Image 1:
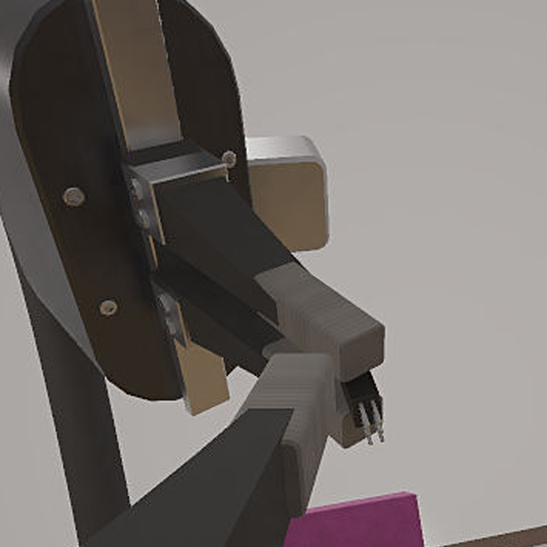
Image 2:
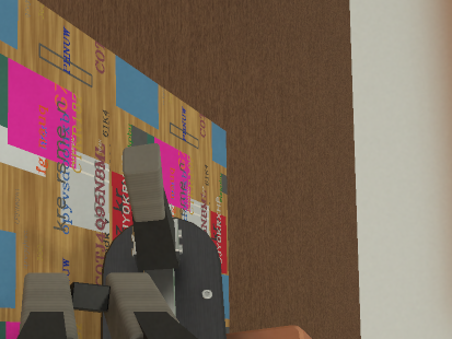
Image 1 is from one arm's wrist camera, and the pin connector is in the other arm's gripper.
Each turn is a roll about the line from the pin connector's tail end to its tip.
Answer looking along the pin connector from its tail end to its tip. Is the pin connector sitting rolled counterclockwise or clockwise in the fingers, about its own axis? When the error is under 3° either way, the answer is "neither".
Clockwise

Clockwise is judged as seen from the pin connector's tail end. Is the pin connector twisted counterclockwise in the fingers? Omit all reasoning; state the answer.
No

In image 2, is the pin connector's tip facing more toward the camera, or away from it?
Away
